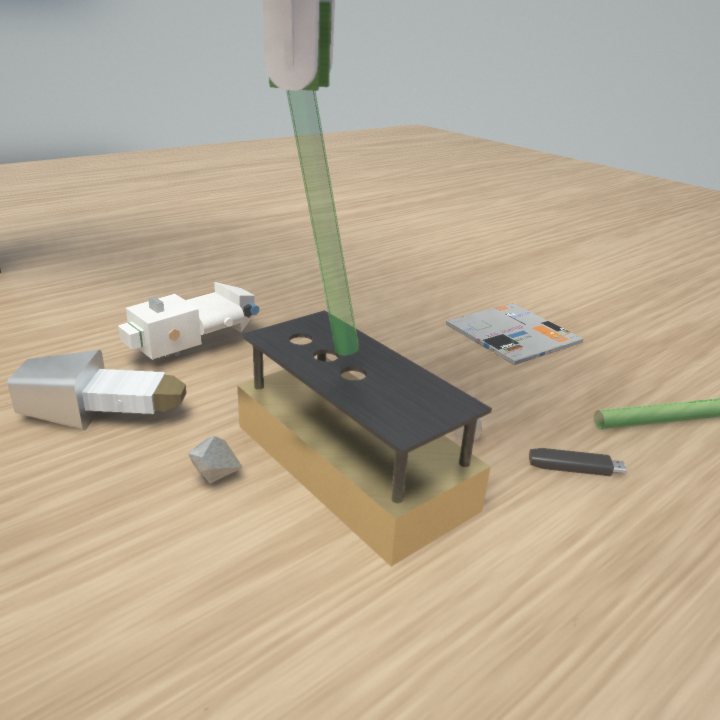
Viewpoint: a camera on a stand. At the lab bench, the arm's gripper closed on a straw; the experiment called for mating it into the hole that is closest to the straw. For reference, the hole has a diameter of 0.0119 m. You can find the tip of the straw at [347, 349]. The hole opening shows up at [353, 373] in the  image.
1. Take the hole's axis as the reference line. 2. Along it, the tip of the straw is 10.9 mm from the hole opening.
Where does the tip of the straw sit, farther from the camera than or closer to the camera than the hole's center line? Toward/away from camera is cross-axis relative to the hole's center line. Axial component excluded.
farther
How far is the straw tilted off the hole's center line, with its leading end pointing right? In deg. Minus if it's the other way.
11
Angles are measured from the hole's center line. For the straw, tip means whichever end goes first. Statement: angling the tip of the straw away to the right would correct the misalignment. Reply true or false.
false
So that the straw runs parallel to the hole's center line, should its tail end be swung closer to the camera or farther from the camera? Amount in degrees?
closer, 1°
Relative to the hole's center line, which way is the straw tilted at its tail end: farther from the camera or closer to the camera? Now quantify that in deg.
farther, 1°
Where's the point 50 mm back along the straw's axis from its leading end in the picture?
[327, 241]
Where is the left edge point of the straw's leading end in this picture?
[335, 351]
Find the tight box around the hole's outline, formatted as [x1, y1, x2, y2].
[340, 366, 366, 380]
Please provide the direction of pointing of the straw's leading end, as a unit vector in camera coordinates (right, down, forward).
[0.15, 0.88, 0.45]
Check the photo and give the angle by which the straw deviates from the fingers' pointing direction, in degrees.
11°
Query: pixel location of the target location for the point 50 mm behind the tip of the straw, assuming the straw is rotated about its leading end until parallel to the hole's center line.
[351, 240]
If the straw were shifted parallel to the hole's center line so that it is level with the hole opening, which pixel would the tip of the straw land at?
[346, 371]
